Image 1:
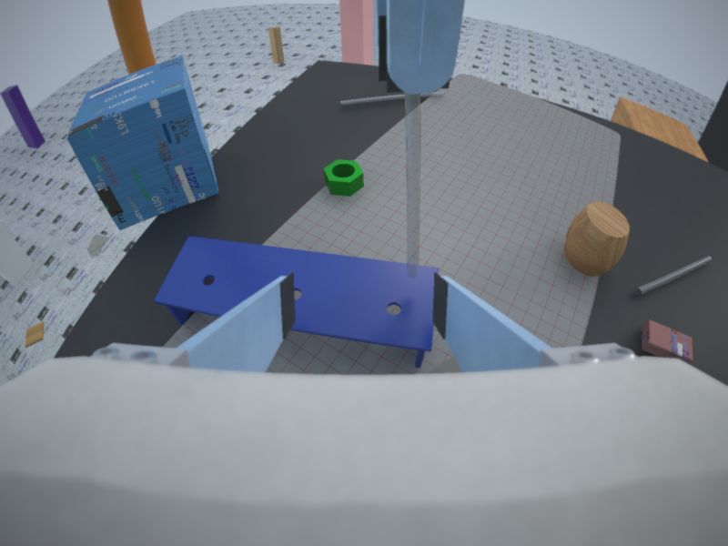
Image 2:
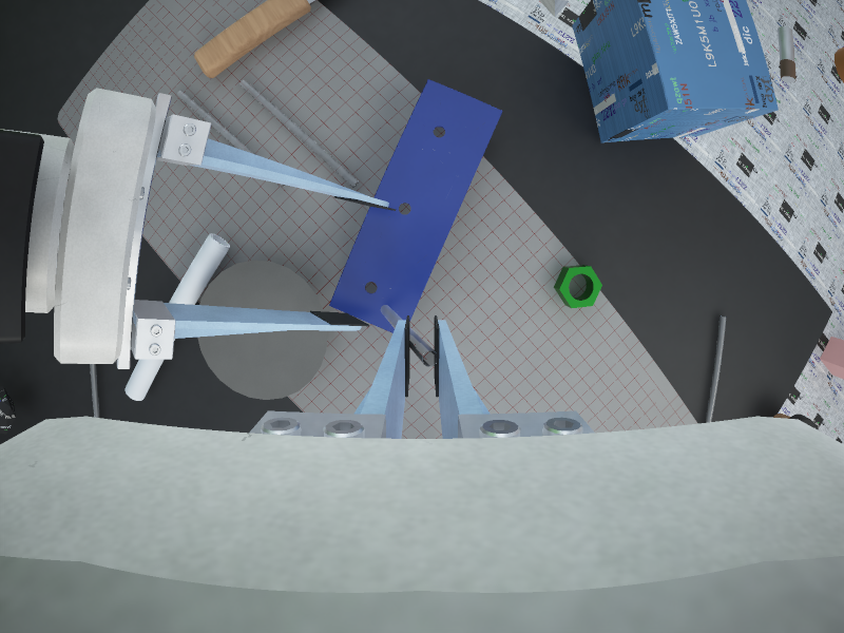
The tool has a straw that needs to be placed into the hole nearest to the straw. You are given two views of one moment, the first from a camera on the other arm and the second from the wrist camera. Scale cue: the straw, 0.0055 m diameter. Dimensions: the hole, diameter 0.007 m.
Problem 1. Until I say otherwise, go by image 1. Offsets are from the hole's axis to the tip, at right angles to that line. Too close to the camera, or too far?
Too far.
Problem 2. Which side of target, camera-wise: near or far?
Far.
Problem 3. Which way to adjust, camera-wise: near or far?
Near.
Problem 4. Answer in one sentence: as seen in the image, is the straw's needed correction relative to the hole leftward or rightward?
Its needed correction is leftward.
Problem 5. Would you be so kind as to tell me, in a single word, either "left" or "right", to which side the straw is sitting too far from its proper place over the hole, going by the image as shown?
right
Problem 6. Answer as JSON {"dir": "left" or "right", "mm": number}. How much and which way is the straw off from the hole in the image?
{"dir": "right", "mm": 6.6}
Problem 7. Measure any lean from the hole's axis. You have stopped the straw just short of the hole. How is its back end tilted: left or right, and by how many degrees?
Left, 5°
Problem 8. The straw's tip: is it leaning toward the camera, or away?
toward
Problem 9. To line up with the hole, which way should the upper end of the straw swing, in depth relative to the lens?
Toward the lens
